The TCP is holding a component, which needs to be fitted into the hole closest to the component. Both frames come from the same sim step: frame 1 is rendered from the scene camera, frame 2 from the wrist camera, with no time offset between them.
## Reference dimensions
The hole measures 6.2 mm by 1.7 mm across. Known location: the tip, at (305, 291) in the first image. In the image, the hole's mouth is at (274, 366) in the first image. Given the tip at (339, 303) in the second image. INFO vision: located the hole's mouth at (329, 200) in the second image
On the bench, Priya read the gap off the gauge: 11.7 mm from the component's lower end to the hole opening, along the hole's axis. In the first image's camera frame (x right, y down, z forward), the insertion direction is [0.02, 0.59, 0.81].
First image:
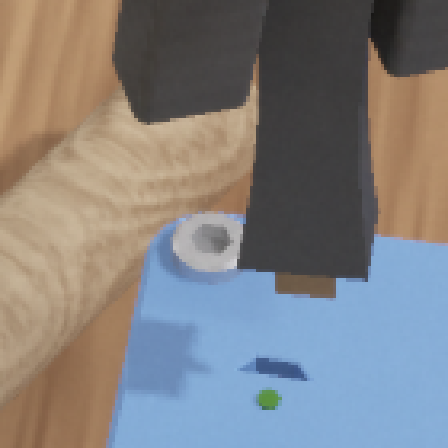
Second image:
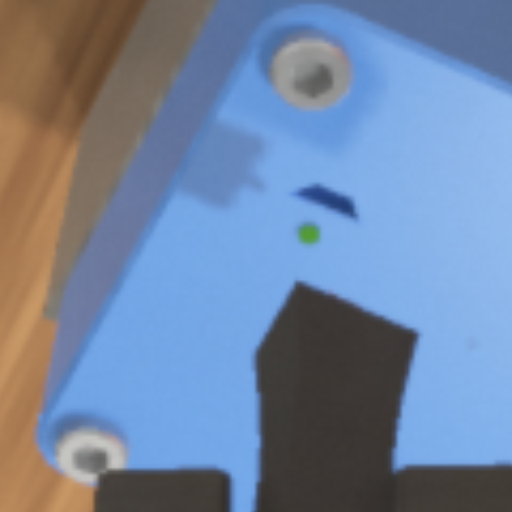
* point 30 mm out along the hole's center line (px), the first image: (304, 124)
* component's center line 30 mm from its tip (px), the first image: (315, 18)
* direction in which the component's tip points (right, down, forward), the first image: [0.07, 0.65, 0.76]
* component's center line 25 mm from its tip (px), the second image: (323, 496)
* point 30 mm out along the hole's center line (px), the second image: (321, 435)
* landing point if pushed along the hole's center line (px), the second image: (341, 219)
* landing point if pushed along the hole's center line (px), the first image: (294, 381)
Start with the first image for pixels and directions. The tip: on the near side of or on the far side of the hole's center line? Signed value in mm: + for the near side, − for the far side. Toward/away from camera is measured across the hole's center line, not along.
1.4
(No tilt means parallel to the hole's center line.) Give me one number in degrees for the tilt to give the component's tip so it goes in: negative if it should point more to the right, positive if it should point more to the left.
+4°
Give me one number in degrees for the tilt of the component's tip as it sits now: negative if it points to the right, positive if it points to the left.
-4°
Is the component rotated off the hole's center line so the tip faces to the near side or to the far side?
near side
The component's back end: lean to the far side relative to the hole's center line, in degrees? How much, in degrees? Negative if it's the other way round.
4
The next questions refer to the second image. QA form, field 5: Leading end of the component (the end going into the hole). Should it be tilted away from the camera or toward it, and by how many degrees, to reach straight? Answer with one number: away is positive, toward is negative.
-5°
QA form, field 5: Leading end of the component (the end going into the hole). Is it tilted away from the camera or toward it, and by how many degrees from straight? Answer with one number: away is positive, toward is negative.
5°
